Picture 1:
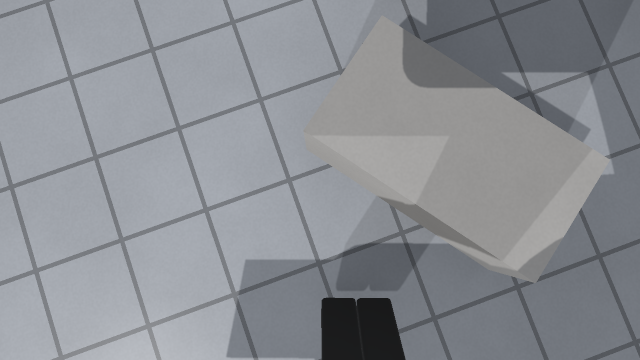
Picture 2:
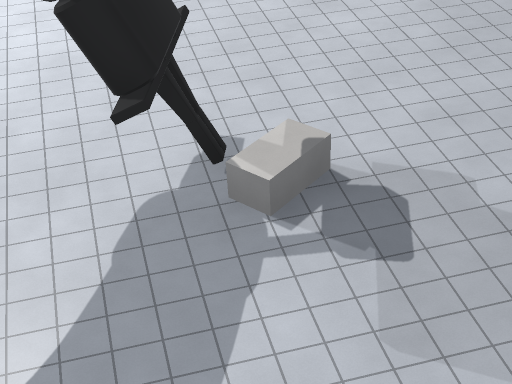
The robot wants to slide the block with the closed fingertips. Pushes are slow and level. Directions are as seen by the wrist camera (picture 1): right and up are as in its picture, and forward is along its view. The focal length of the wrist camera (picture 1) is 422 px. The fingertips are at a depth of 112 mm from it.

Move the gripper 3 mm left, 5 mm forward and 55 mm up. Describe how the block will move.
It slides, and turns clockwise by about 35° (seen from above).

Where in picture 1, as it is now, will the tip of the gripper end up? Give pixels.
(344, 104)

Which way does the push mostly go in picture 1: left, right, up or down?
up

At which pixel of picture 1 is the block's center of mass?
(440, 154)
